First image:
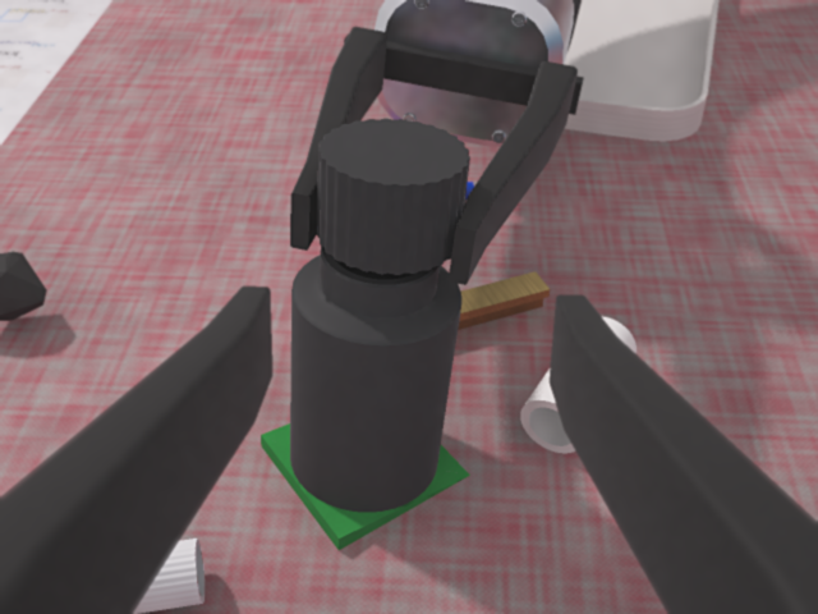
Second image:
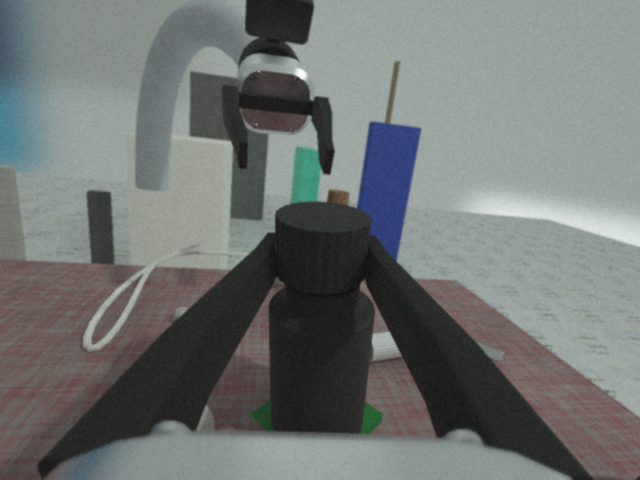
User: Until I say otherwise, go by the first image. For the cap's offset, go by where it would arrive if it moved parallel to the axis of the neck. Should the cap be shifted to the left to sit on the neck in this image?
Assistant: Yes

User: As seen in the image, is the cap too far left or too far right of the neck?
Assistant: Too far right

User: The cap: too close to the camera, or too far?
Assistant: Too far

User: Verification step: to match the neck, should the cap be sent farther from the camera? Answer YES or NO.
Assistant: NO

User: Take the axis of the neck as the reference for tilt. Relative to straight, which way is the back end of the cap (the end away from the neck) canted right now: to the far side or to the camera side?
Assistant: Far side
